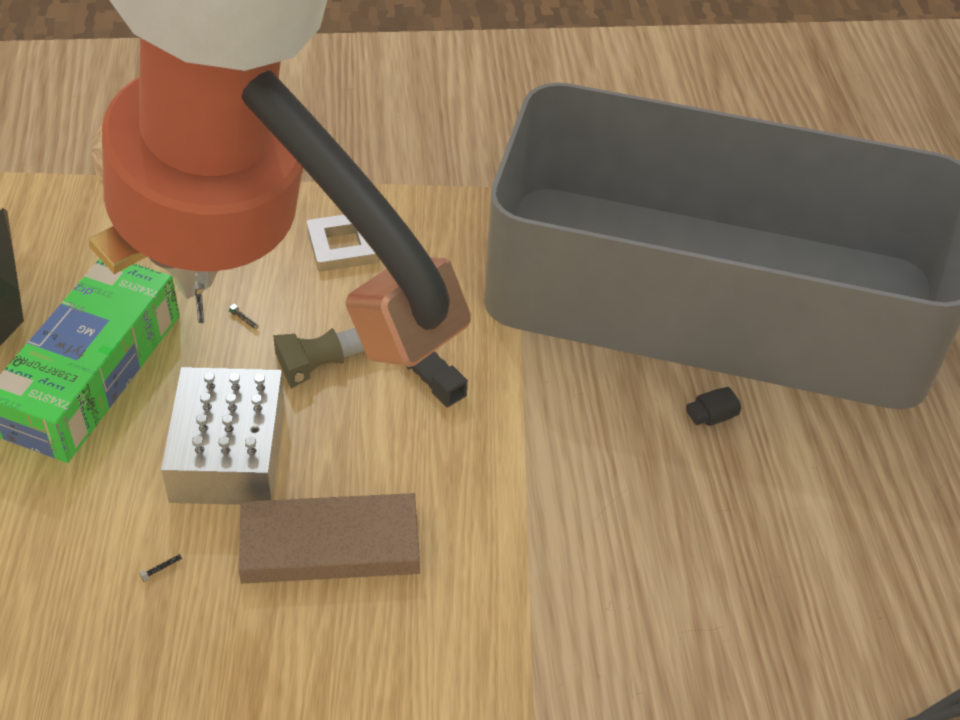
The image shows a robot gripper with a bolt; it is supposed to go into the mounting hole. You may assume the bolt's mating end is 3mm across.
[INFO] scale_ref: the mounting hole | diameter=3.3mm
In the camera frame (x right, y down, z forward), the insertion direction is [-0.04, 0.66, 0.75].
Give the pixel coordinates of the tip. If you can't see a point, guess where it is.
[201, 321]
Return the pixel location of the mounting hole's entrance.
[254, 429]
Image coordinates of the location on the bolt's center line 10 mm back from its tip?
[199, 303]
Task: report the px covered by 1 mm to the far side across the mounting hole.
1.7
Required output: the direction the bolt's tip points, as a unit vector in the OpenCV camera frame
[-0.06, 0.77, 0.63]
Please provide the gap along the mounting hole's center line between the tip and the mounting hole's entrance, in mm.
58
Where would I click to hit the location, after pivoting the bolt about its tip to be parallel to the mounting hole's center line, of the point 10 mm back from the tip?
[198, 305]
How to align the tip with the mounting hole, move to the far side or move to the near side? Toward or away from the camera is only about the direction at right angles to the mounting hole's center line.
Near side
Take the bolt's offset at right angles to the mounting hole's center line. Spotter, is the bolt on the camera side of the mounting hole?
No
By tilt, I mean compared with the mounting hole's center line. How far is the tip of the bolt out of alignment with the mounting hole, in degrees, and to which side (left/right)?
3 degrees, left
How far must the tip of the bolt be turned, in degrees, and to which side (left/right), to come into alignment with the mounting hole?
3 degrees, right
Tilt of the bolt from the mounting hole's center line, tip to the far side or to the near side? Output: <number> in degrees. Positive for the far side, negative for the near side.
-9
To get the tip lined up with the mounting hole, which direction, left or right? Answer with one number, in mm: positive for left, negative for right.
-16
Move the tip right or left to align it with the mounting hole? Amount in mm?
16 mm right
